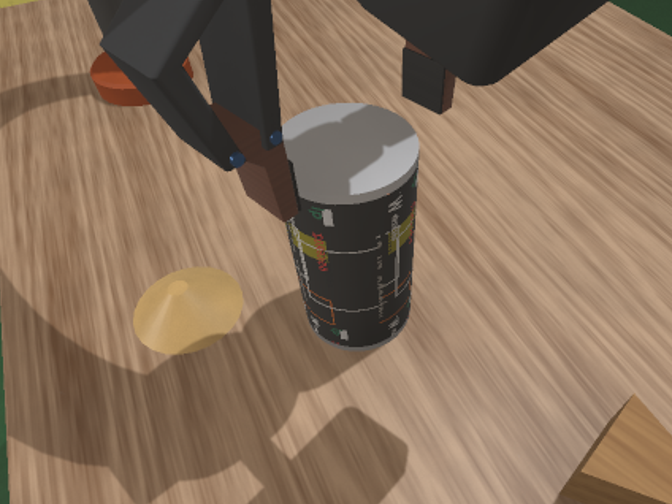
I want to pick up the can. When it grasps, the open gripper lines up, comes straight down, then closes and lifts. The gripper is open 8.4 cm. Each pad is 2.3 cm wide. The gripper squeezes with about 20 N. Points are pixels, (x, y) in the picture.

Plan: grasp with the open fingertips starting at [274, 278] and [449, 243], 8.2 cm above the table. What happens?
It slips out as the fingers close.
